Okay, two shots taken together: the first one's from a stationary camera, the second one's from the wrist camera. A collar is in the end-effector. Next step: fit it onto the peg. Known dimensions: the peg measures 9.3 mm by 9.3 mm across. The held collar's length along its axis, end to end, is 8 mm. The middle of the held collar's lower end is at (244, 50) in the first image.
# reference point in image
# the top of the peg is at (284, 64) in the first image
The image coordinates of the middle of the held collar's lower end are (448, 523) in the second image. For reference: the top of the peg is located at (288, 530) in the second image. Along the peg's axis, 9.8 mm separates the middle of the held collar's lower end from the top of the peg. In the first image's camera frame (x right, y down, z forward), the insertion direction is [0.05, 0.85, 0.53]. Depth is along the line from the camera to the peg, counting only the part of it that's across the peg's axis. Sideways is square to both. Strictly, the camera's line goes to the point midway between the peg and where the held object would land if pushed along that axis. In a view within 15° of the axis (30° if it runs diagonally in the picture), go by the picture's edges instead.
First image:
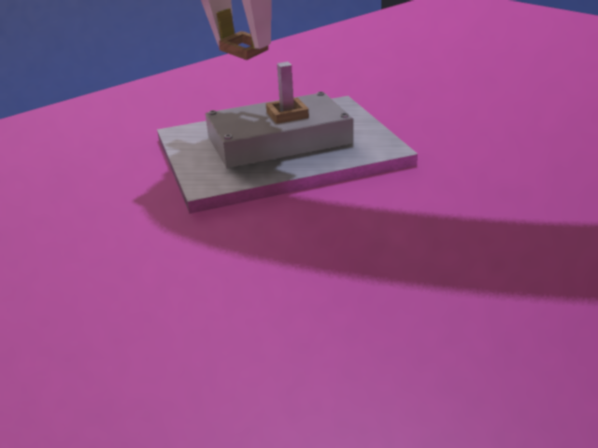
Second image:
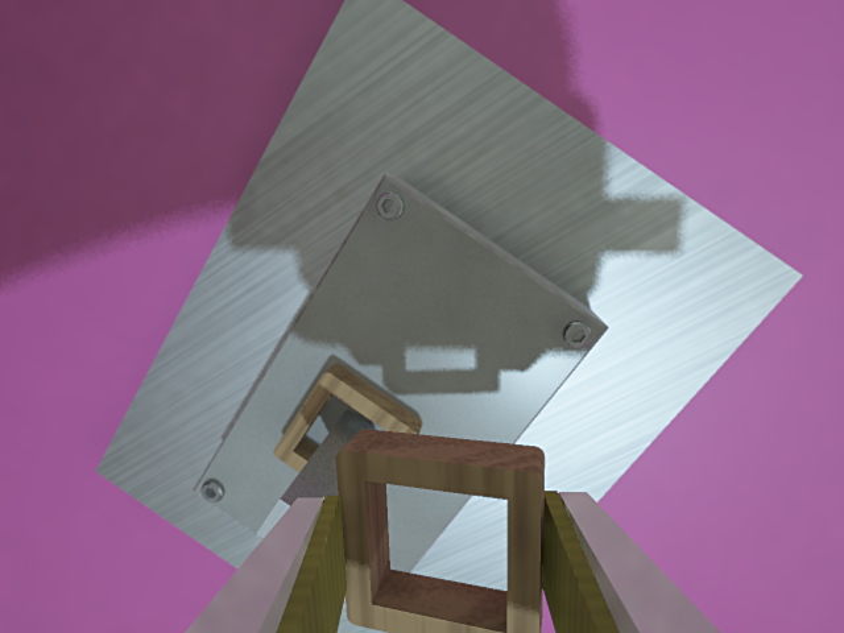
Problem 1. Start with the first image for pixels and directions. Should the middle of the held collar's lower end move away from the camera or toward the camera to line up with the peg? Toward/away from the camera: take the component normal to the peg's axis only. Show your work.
The first image: leading end at (244, 50), peg at (284, 64)
The second image: leading end at (448, 523), peg at (288, 530)
Let g be the gap along the axis, d the offset away from the first image's camera, and s the offset to the right in the first image
s ≈ -30.4 mm
In the first image it looks 12.6 mm out along the axis: 0.95 g + 0.31 d + 0.01 s = 12.6
In the second image it looks 19.8 mm across the axis (right is positive): 0.96 d - 0.29 s = 19.8
Solving: g = 9.8 mm, d = 11.4 mm
Answer: Toward
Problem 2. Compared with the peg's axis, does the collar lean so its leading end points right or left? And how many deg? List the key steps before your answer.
Leading end at (244, 50)
10 mm back along its center line: (244, 37)
If it were straight, that would be at (242, 37)
The difference has a component of 1.4 px right
At about 1.29 px/mm, that's 1.4 / 1.29 = 1.1 mm
Its tail end leans asin(1.1 / 10) = 6° that way, so its leading end points left
Answer: 6° left
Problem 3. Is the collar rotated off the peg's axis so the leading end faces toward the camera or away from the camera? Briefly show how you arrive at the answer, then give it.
If it were straight, the collar would be seen about 73° from end-on
It's seen about 67° from end-on
Its tail end leans 73 - 67 = 6° toward the camera, so its leading end points away from the camera
Answer: Away
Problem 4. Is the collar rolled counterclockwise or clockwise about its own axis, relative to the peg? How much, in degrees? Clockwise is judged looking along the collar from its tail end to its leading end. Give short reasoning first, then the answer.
Across its leading end, its midline runs from (230, 45) to (258, 55)
Matched to the peg, that would run from (239, 43) to (248, 57)
So it's rolled about 36° counterclockwise
Answer: 36° counterclockwise
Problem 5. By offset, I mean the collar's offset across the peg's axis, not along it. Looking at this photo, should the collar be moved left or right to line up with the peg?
It should be moved right.
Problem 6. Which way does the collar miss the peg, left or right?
left
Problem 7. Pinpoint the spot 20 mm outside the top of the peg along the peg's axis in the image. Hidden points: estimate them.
(282, 38)
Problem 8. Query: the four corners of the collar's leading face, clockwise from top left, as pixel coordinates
(218, 50), (241, 40), (269, 49), (246, 60)
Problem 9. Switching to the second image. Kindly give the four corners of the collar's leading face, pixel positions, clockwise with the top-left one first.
(358, 427), (545, 446), (542, 622), (367, 587)
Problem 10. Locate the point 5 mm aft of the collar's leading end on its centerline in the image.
(439, 543)
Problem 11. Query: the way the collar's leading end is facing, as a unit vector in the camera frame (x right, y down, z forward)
[0.29, -0.19, 0.94]
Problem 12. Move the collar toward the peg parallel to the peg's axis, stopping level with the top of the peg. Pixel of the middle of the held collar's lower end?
(453, 487)
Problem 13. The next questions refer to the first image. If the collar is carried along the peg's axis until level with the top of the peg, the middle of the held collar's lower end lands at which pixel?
(245, 62)
